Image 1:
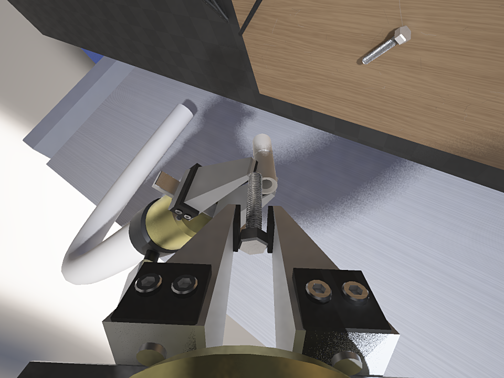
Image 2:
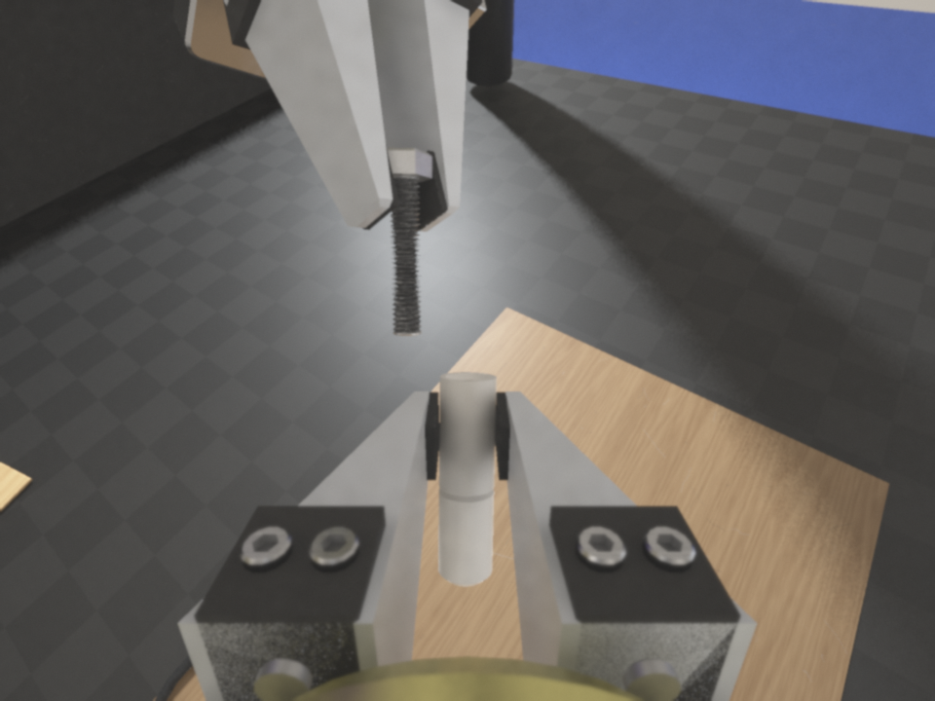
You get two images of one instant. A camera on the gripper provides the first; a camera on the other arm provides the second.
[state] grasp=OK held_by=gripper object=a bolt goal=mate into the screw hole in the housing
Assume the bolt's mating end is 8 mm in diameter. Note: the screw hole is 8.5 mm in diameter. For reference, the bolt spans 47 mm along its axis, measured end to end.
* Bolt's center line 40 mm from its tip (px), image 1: (253, 234)
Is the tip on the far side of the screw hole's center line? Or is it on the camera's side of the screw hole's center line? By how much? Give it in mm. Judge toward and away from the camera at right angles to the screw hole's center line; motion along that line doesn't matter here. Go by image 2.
Far side, 8 mm
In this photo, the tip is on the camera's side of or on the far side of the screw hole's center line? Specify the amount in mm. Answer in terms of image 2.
Far side, 8 mm
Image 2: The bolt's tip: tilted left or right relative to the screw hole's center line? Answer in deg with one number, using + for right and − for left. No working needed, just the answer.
1
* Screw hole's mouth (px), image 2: (468, 376)
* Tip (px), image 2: (407, 333)
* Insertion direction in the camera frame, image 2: [-0.02, 0.99, 0.11]
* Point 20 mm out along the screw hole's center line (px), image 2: (469, 299)
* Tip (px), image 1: (255, 176)
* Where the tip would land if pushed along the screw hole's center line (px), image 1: (254, 165)
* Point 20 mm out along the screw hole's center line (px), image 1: (268, 208)
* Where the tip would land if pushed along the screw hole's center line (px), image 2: (407, 371)
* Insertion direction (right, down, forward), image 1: [-0.02, -0.68, 0.74]
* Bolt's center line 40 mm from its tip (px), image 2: (404, 180)
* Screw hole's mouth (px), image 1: (266, 186)
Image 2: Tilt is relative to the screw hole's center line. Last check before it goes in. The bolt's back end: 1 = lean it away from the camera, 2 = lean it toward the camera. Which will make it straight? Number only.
1
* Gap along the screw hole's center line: 10 mm
